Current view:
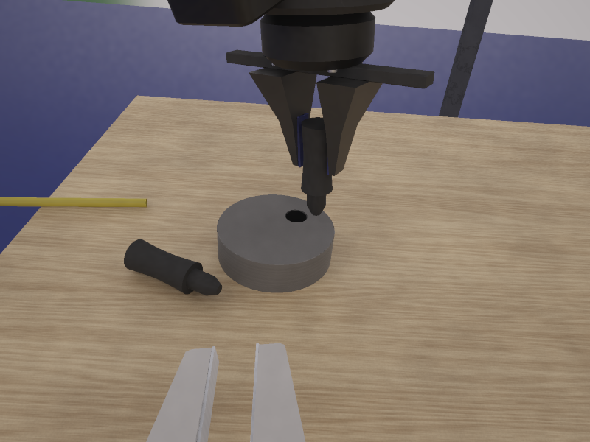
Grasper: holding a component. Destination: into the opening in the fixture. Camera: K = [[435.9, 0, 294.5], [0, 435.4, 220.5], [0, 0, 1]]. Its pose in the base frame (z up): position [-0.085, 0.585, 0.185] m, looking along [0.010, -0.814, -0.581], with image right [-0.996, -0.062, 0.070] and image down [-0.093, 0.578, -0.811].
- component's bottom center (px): [316, 213]
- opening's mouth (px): [296, 216]
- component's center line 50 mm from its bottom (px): [318, 139]
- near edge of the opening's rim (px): [295, 221]
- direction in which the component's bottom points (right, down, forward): [0.00, 0.84, 0.55]
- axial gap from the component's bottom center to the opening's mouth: 7 mm
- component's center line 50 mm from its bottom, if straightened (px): [324, 141]
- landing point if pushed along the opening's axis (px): [315, 222]

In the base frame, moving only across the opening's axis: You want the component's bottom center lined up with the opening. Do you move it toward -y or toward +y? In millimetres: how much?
-y, 5 mm

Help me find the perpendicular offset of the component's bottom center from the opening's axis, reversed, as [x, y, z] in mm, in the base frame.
[12.4, -4.8, 0.0]

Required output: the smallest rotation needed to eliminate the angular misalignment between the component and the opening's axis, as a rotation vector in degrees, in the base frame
[-2, -4, 0]

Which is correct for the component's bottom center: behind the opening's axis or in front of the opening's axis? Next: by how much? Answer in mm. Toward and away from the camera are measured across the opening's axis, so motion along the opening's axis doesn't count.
in front, 5 mm

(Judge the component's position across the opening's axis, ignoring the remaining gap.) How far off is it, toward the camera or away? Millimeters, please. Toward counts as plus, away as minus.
+5 mm

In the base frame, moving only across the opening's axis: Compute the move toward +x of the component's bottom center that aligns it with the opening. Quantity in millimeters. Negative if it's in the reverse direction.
12

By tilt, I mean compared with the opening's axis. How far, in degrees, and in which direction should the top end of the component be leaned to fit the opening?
4° to the right
